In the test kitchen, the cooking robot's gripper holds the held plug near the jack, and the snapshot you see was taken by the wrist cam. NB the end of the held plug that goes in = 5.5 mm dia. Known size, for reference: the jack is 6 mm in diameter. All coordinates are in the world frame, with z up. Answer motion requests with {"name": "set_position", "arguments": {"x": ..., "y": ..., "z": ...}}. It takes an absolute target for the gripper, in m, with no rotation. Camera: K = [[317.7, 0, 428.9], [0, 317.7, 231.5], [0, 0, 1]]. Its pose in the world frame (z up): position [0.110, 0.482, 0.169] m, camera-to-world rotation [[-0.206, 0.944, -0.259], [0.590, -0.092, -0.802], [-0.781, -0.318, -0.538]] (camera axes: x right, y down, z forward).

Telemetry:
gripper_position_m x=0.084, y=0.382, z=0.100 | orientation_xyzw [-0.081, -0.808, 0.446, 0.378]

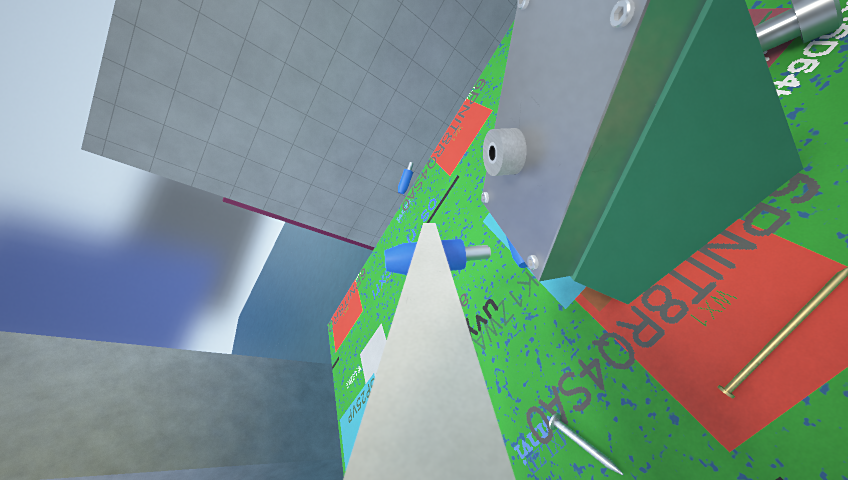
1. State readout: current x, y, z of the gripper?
x=0.084, y=0.382, z=0.100

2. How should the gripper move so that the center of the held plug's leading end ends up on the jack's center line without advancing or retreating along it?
{"name": "set_position", "arguments": {"x": 0.049, "y": 0.381, "z": 0.115}}
